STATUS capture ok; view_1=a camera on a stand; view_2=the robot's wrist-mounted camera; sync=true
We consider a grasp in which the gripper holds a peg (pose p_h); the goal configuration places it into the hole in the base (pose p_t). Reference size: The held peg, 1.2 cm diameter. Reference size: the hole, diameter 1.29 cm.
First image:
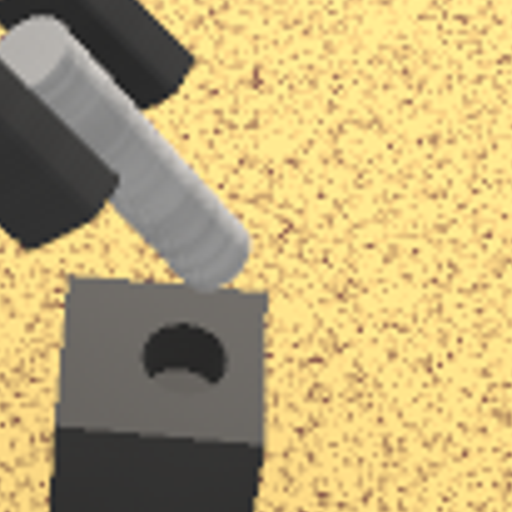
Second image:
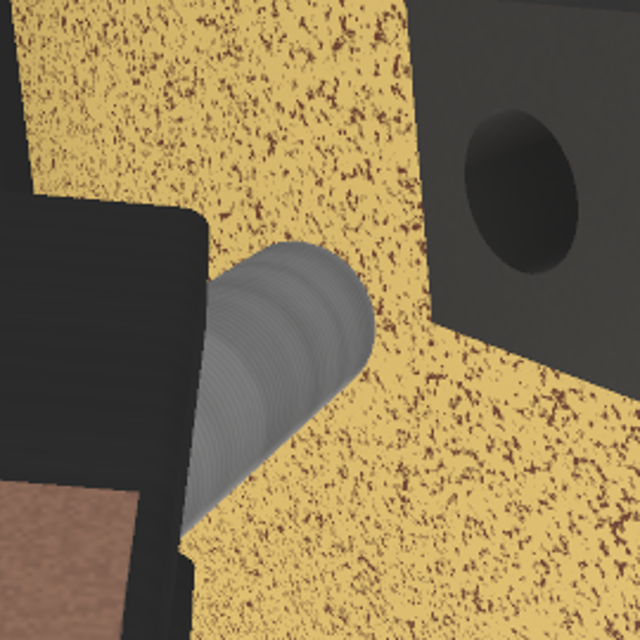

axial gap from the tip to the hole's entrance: 19.5 mm
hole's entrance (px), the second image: (518, 193)
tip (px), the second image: (301, 320)
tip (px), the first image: (214, 254)
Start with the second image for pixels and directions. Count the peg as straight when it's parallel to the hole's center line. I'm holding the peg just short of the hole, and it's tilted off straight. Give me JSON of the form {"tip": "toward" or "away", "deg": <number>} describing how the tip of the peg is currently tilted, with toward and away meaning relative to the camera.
{"tip": "away", "deg": 32.0}
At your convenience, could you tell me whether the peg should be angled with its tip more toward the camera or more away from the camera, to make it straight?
Toward
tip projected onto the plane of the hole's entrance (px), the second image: (497, 243)
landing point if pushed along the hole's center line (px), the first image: (204, 335)
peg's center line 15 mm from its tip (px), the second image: (210, 389)
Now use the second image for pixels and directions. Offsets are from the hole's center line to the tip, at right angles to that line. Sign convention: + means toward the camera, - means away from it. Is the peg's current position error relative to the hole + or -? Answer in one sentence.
The error is -.
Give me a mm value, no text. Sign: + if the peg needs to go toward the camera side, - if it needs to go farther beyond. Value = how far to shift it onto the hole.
4.4
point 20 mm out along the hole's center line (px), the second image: (309, 271)
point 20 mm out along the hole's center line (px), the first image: (194, 275)
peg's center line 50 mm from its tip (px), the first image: (41, 67)
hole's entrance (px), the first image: (184, 358)
